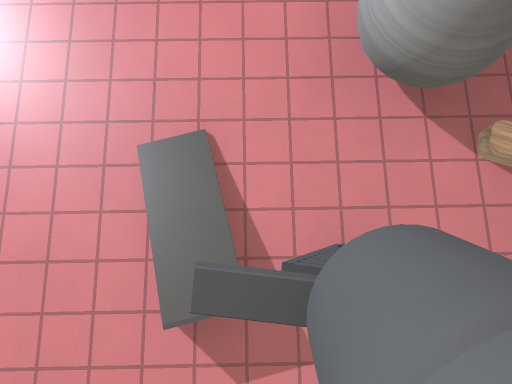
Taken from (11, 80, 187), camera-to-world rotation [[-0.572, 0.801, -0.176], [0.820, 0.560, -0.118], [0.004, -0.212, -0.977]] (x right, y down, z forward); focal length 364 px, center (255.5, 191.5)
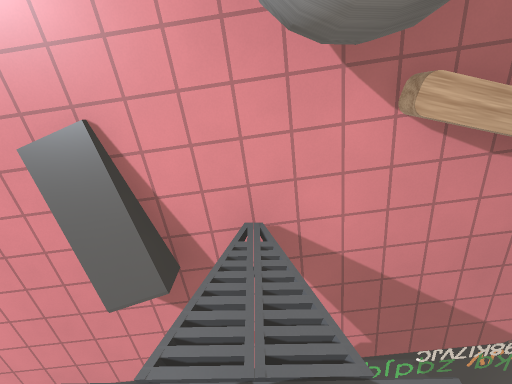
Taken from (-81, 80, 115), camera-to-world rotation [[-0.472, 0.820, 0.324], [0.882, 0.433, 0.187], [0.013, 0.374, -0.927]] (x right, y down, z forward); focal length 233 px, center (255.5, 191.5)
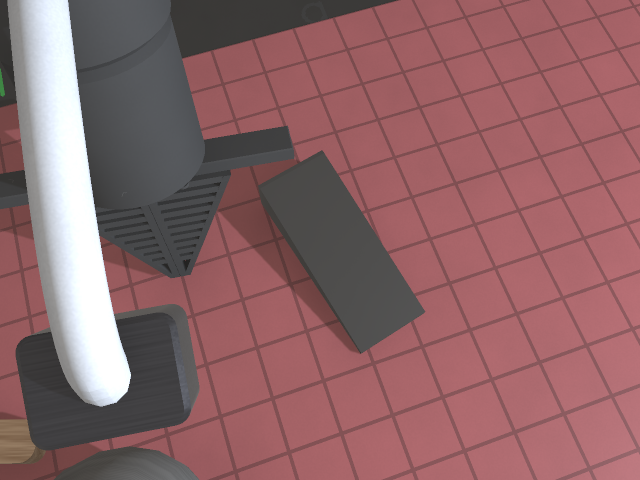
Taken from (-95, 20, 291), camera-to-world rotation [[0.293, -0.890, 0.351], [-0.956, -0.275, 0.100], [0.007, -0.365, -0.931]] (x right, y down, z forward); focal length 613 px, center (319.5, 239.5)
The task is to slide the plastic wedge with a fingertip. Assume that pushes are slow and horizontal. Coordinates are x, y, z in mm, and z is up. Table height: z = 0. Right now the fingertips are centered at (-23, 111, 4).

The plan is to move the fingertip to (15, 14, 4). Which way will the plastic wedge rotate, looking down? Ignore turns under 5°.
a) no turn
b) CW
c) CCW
c

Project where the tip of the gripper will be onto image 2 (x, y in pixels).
(54, 208)

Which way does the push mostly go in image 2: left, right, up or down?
left

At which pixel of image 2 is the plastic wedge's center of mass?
(115, 238)

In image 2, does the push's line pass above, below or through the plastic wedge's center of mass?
Above it

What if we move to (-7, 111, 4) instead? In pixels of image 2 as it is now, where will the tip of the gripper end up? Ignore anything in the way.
(240, 248)

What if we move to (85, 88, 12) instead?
(142, 347)
